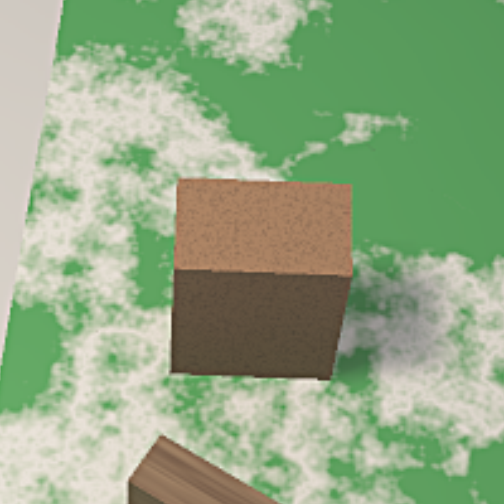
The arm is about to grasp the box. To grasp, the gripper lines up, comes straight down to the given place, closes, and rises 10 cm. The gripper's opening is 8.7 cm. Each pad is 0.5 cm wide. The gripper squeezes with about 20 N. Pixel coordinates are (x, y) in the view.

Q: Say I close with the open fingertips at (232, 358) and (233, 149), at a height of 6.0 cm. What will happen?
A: It's held firmly, and lifts cleanly.
